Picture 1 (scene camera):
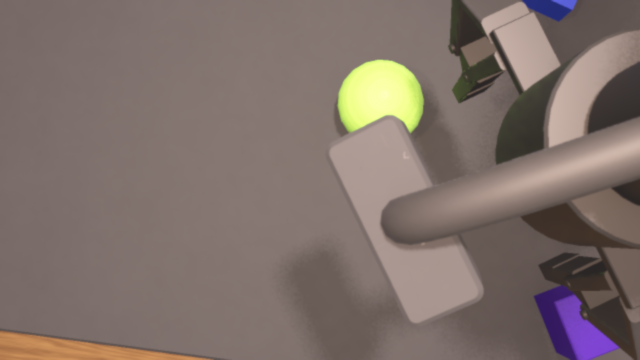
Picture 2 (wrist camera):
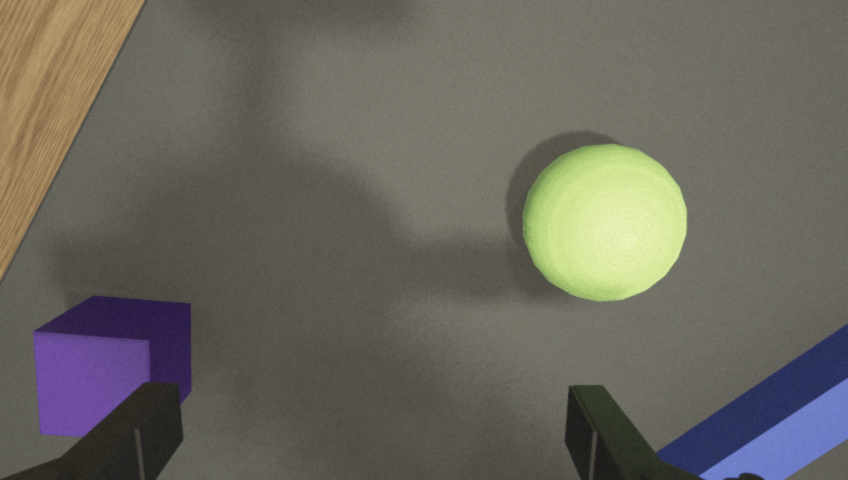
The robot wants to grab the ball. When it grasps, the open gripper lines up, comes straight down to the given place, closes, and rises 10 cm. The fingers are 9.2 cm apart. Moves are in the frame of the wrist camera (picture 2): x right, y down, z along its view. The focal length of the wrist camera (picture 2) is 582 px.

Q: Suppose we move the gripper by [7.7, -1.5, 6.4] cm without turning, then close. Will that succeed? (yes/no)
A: no
